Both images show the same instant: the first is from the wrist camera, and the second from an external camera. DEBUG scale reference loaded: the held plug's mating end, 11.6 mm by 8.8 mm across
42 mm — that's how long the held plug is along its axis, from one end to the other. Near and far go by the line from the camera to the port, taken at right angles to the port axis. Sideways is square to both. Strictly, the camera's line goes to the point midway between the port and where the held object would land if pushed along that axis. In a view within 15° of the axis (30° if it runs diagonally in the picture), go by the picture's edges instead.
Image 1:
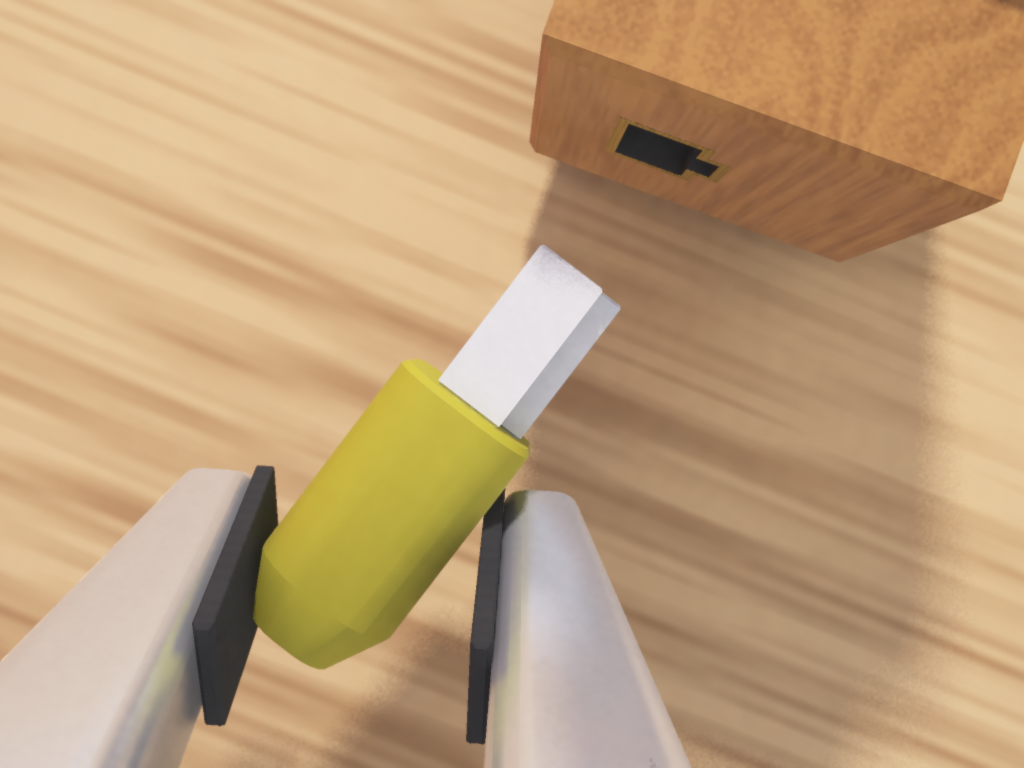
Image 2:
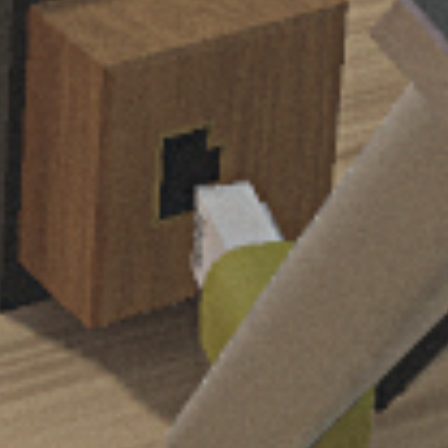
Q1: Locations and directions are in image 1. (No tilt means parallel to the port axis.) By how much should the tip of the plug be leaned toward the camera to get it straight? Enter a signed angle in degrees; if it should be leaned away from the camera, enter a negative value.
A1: -3°
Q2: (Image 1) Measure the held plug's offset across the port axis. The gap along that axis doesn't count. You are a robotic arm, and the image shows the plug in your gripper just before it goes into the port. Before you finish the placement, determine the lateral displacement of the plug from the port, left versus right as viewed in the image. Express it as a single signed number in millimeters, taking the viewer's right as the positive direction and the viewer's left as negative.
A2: -3.5 mm
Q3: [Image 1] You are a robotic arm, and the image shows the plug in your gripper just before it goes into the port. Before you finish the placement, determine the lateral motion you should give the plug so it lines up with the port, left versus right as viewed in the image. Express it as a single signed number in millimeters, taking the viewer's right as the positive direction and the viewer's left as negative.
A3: +3.5 mm
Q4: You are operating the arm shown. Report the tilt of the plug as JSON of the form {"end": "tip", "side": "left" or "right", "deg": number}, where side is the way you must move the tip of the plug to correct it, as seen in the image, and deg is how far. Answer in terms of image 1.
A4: {"end": "tip", "side": "left", "deg": 18}
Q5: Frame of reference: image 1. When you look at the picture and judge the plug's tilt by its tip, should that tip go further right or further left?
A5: The tip should go further left.
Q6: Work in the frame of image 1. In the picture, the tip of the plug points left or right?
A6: right
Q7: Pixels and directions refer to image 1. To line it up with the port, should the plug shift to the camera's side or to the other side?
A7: the other side
